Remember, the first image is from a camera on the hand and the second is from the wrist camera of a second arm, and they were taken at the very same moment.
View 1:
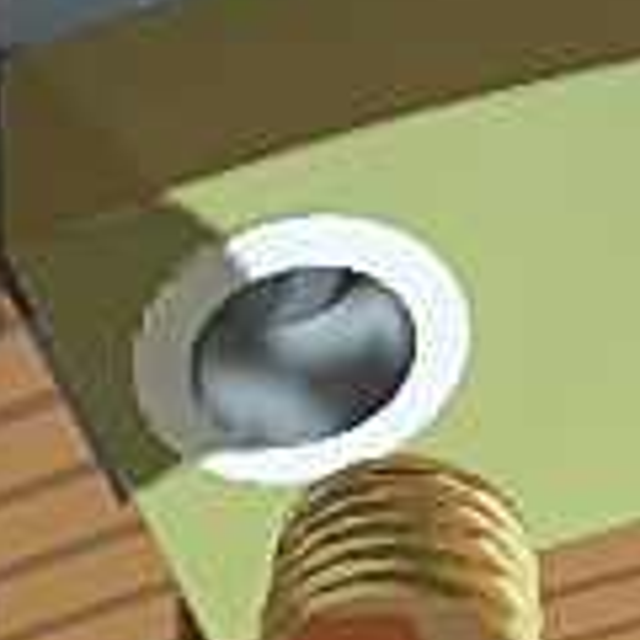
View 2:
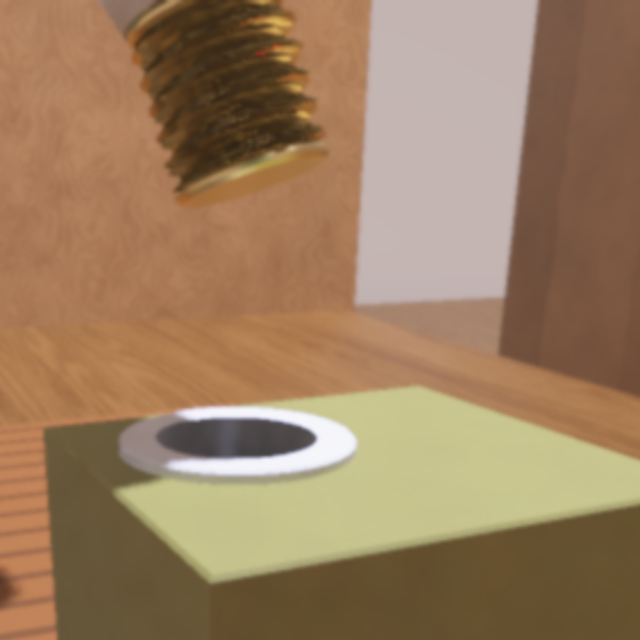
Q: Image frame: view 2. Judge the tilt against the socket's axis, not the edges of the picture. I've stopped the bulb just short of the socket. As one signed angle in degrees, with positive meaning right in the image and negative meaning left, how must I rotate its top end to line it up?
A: 18°
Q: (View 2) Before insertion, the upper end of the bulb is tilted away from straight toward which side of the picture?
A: Left
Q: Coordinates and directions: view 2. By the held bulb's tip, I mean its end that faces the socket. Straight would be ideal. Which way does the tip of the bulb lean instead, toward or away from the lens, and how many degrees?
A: Toward the lens, 9°
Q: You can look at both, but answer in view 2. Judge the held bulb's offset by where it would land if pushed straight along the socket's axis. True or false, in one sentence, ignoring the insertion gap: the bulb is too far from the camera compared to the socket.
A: True, it is too far from the camera.
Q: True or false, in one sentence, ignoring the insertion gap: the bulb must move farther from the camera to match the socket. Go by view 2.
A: False, it must not move farther from the camera.
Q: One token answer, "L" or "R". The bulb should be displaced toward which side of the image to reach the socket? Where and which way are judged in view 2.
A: L
